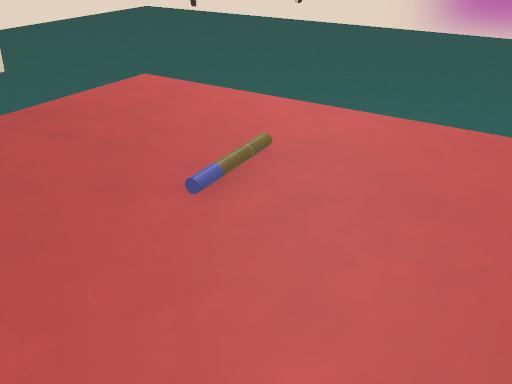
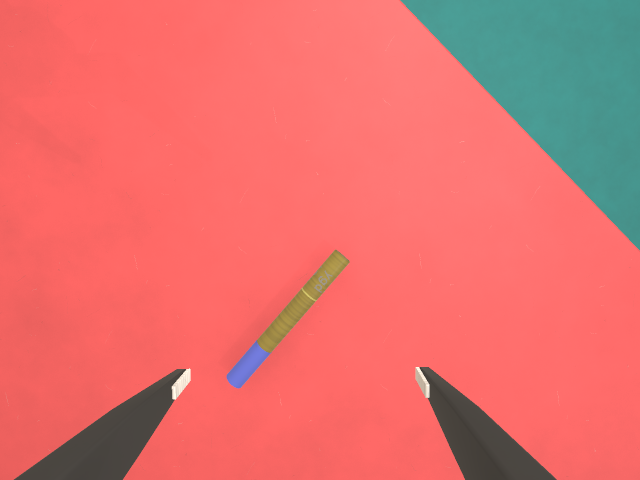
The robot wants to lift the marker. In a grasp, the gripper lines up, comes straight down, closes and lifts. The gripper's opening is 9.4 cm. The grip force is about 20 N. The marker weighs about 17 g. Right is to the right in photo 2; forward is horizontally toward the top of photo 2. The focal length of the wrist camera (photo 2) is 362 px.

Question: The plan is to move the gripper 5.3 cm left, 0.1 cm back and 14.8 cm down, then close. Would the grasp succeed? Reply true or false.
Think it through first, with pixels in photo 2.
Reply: Open fingertips: [192, 294] and [305, 293]
Their height above the table: 0.7 cm
Way in: a finger hits the marker at [307, 298].
Answer: false
